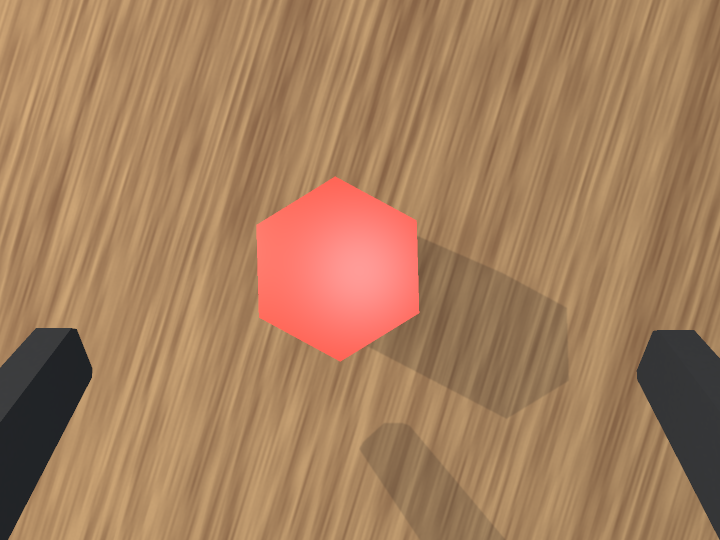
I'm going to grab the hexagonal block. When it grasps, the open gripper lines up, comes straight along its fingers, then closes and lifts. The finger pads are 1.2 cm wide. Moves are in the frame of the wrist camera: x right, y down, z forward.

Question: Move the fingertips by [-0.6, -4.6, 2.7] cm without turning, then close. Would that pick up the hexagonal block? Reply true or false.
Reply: false
